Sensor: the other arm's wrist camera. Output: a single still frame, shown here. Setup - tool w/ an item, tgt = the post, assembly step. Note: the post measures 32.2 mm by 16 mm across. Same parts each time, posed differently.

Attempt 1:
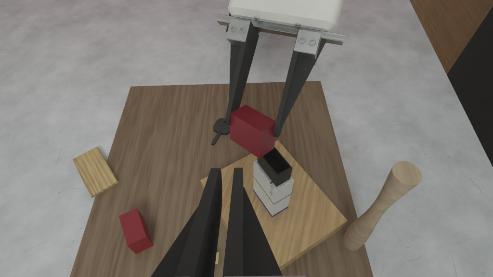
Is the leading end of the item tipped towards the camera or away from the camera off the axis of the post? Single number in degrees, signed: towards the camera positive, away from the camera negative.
13
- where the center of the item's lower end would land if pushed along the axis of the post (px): [251, 152]
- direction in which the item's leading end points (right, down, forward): [-0.04, 0.77, 0.64]

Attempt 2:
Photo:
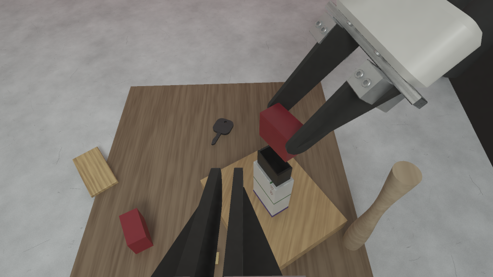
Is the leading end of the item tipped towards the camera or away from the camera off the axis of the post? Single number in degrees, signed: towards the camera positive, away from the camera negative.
0
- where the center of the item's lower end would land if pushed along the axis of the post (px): [278, 156]
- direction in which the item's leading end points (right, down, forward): [0.01, 0.61, 0.79]

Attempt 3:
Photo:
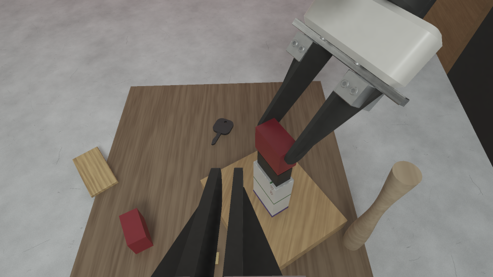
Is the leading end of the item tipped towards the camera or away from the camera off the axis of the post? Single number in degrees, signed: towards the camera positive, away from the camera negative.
0
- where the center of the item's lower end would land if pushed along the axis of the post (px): [274, 159]
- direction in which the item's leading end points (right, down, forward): [0.02, 0.61, 0.79]

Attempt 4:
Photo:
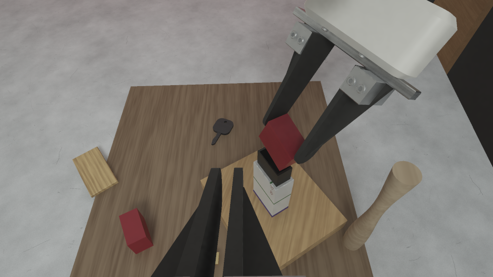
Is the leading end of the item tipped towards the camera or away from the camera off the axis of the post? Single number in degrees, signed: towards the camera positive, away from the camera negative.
-11
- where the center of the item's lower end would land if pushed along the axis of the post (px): [276, 156]
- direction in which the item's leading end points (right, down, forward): [-0.24, 0.41, 0.88]

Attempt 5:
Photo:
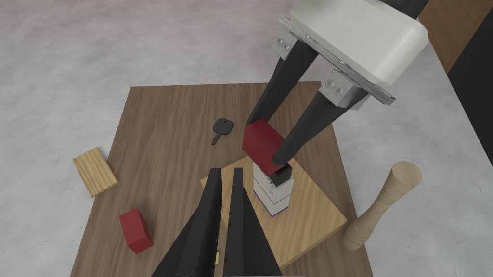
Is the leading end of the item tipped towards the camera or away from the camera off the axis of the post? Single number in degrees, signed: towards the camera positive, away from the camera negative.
5
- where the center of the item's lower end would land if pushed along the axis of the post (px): [262, 162]
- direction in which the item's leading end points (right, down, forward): [-0.09, 0.67, 0.74]
